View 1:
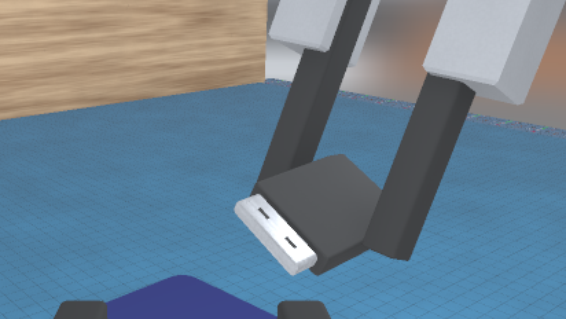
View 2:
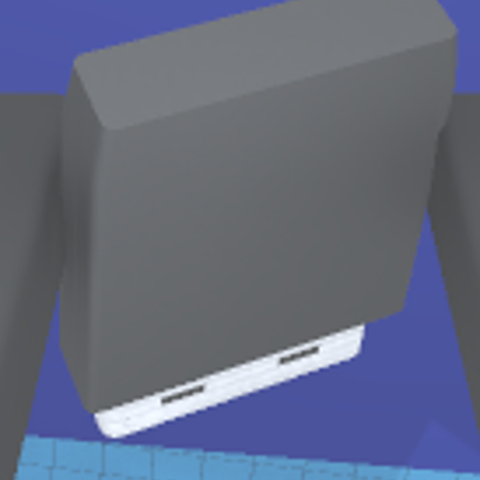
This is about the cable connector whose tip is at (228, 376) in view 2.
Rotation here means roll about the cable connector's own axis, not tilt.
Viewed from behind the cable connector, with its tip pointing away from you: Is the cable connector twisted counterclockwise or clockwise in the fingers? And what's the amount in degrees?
counterclockwise, 23 degrees
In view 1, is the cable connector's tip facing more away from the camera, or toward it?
toward
